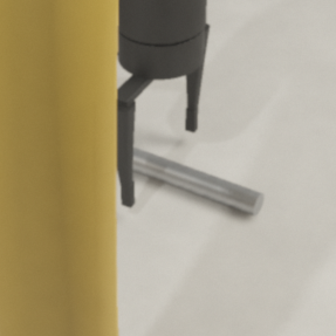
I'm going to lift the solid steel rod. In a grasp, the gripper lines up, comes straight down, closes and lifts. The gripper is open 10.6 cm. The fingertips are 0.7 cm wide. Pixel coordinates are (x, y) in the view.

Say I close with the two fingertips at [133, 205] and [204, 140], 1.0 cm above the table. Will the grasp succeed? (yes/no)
yes
